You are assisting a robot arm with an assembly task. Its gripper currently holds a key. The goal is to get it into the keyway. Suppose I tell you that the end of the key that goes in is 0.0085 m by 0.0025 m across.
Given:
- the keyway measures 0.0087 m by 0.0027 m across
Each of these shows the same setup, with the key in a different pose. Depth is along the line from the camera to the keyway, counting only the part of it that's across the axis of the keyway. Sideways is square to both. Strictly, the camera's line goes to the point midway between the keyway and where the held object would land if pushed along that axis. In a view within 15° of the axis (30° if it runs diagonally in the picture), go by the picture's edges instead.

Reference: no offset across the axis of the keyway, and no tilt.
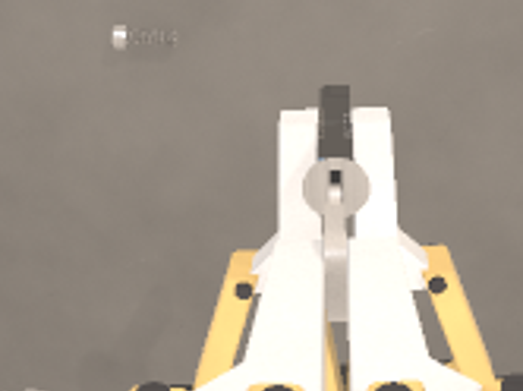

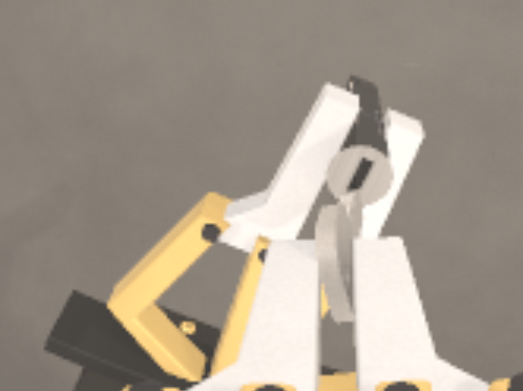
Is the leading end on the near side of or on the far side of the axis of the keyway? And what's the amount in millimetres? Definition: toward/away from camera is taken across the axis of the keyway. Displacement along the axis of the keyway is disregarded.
2.3 mm to the far side
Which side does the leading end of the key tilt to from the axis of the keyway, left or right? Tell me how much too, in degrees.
6° right
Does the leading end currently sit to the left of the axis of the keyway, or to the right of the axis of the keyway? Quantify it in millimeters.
1.4 mm left
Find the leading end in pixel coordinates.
(354, 195)
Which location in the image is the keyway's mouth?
(359, 176)
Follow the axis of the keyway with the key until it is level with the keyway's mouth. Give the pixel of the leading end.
(353, 186)
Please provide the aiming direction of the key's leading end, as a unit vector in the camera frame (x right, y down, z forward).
[0.11, -0.22, 0.97]

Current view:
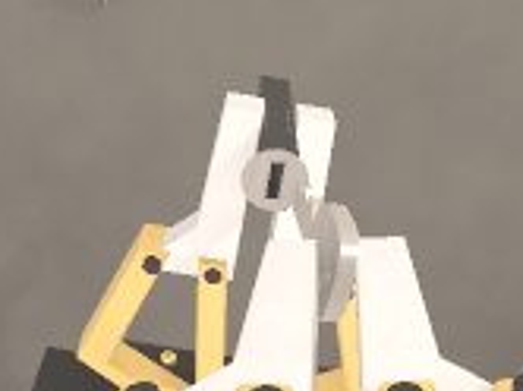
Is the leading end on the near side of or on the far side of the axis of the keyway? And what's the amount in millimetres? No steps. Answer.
1.6 mm to the far side
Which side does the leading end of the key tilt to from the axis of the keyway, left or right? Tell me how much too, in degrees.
6° left
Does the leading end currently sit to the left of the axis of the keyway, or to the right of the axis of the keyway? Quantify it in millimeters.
5.3 mm right
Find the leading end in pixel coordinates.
(301, 188)
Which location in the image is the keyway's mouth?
(274, 180)
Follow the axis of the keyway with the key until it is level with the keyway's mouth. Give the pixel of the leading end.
(300, 185)
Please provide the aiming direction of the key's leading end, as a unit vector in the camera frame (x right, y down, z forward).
[-0.21, -0.28, 0.93]

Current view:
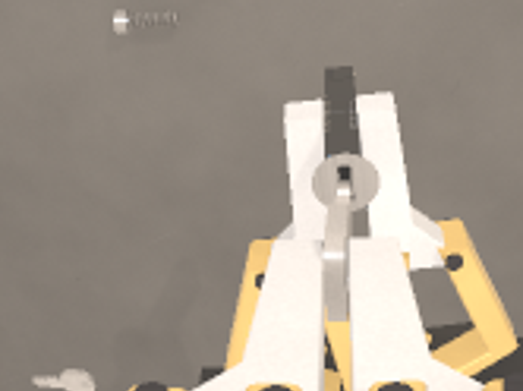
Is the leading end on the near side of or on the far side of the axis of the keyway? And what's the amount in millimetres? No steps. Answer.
0.1 mm to the far side
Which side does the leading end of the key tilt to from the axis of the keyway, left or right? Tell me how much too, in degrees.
4° right
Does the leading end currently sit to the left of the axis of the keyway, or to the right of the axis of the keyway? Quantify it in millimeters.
0.0 mm
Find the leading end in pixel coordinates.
(346, 187)
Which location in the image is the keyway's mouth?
(345, 183)
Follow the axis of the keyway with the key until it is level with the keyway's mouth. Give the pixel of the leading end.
(345, 183)
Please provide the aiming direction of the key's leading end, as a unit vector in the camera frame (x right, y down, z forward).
[0.06, -0.28, 0.96]

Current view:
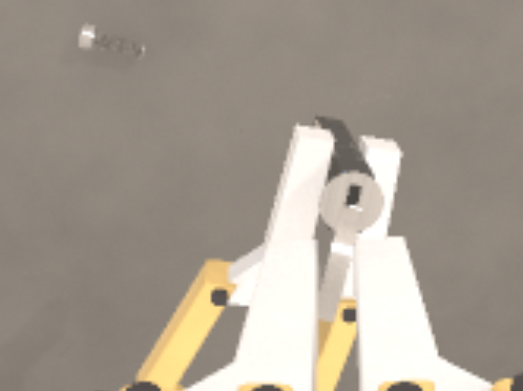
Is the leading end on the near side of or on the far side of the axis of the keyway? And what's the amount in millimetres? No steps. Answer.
0.1 mm to the near side
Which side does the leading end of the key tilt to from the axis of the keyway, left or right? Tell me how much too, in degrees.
13° right
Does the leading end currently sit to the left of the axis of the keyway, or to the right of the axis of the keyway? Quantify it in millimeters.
0.0 mm
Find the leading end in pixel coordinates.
(355, 211)
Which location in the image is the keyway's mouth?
(351, 203)
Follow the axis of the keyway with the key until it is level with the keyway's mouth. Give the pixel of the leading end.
(351, 202)
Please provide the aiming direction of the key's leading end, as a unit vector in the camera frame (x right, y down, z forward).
[0.12, -0.11, 0.99]

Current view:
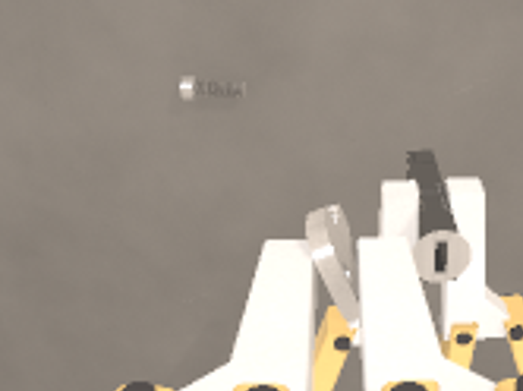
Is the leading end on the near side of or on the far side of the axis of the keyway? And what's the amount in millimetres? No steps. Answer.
20.7 mm to the near side
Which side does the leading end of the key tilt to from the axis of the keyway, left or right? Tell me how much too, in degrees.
2° left
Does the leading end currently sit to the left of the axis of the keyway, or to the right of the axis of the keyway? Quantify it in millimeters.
21.6 mm left
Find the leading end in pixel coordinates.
(336, 211)
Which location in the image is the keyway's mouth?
(441, 257)
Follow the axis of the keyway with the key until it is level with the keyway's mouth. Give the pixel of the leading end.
(336, 193)
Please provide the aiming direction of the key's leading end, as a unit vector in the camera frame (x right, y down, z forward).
[0.00, -0.11, 0.99]

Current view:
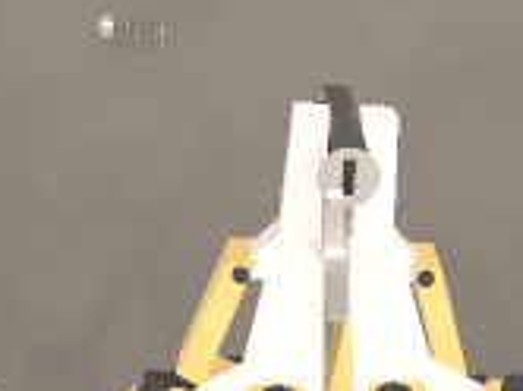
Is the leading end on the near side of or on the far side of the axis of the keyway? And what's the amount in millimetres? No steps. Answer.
2.2 mm to the near side
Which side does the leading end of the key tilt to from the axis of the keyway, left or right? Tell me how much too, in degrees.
4° right
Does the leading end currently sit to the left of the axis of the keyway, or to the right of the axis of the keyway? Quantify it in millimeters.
3.2 mm left
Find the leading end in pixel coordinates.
(336, 189)
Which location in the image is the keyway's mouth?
(348, 177)
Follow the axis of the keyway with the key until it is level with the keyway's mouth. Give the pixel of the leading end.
(332, 171)
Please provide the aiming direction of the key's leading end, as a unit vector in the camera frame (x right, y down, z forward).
[0.00, -0.26, 0.96]

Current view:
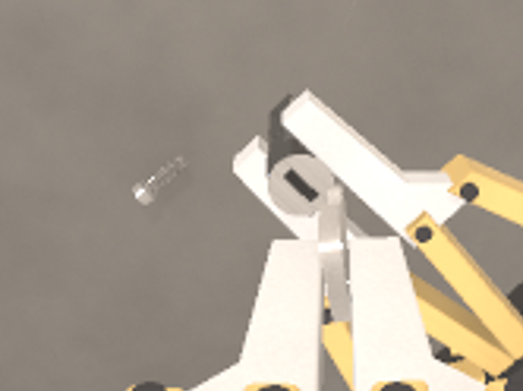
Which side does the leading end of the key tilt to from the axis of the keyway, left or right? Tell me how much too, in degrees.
4° right
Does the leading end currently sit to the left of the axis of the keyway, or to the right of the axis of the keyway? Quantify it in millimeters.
7.4 mm right
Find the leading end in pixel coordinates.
(336, 189)
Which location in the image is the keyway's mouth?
(301, 185)
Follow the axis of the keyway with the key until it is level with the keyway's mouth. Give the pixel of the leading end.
(335, 182)
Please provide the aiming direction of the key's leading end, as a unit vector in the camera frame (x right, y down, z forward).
[0.00, -0.26, 0.96]
